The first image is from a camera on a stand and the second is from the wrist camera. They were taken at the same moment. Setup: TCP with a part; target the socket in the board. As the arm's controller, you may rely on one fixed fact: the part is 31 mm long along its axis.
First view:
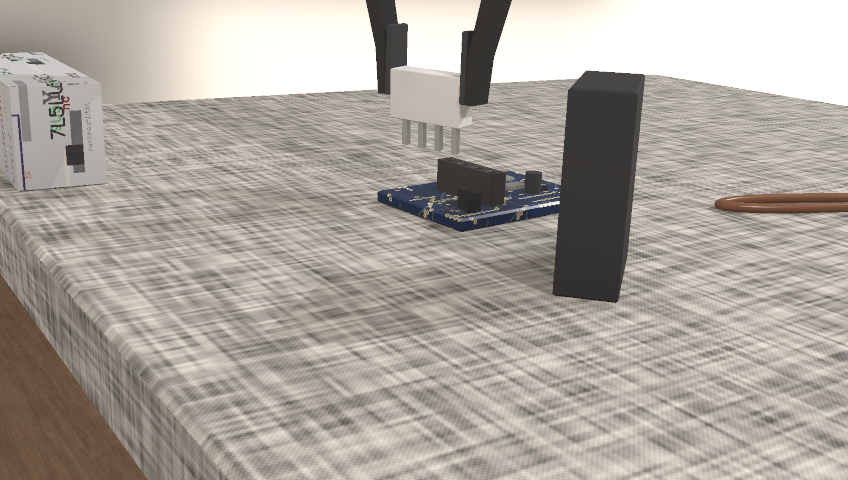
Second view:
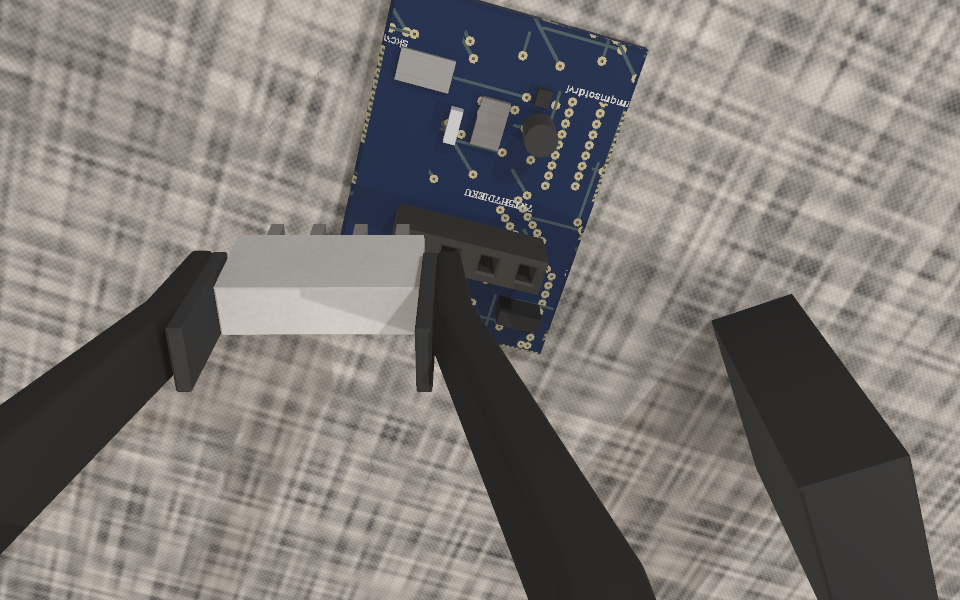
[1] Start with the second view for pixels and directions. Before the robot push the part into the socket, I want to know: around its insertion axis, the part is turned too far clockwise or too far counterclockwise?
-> Too far counterclockwise

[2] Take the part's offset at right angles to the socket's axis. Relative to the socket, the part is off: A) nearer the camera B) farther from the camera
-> A

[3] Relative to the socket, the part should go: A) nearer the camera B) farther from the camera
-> B

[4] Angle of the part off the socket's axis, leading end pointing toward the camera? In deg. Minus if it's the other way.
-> 3

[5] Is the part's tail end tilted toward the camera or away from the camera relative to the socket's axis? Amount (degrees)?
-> 3 degrees away

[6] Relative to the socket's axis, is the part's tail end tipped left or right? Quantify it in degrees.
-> 1 degree right

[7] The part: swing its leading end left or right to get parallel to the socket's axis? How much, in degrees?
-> 1 degree right

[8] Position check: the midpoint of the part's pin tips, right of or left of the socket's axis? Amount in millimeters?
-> 25 mm left

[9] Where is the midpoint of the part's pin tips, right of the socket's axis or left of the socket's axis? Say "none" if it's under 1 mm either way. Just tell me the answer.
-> Left

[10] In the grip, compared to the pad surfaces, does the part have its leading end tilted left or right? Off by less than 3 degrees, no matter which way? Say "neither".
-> neither

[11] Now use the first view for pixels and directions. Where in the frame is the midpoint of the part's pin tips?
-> x=430, y=148

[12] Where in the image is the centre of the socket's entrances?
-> x=471, y=165

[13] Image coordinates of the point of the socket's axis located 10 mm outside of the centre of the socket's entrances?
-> x=472, y=139

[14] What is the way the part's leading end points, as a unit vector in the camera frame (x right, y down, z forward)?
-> [-0.01, 0.94, 0.33]

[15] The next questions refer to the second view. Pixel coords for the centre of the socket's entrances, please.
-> x=468, y=261

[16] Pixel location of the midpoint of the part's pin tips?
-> x=340, y=229

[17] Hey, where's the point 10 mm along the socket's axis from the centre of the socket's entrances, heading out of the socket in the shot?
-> x=468, y=283

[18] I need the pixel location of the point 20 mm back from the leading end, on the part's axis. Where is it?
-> x=327, y=280

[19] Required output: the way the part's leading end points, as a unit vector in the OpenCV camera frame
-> [-0.02, -0.51, 0.86]

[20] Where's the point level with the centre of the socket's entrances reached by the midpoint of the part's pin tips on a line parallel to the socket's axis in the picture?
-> x=342, y=226

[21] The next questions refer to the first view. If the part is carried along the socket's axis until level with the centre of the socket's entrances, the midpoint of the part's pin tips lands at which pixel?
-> x=430, y=153

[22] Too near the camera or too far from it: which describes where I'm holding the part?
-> Too far from it.
